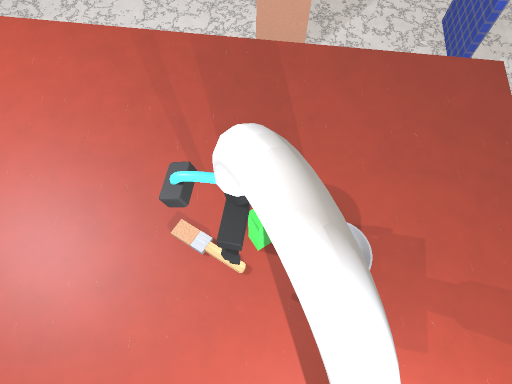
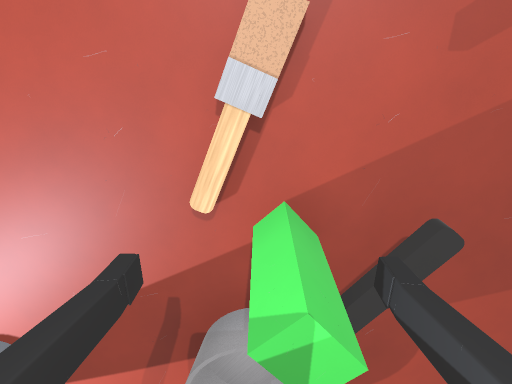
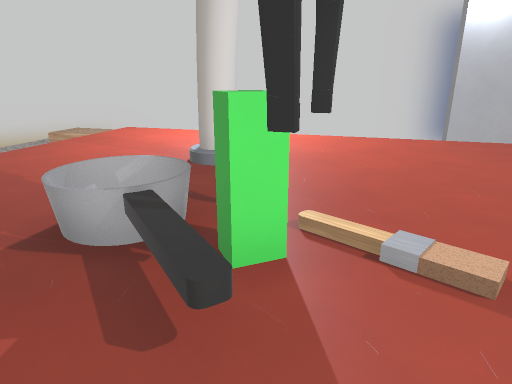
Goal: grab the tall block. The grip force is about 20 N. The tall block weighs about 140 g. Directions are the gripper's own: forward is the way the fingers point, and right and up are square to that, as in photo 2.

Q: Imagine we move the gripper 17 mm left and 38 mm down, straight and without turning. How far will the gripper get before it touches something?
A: About 27 mm

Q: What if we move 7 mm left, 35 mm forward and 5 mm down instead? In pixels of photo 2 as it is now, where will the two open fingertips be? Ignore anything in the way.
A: [154, 238] and [339, 240]

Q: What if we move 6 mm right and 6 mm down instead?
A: [156, 280] and [387, 282]

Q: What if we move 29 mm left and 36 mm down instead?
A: [93, 329] and [305, 332]

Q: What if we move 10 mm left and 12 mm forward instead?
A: [131, 253] and [346, 255]

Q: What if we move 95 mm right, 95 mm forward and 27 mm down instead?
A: [311, 226] and [446, 227]

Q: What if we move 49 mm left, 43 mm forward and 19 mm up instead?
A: [80, 195] and [266, 197]

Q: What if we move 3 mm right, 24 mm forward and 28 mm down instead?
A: [169, 284] and [357, 287]

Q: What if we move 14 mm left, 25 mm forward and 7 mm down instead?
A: [134, 252] and [330, 254]
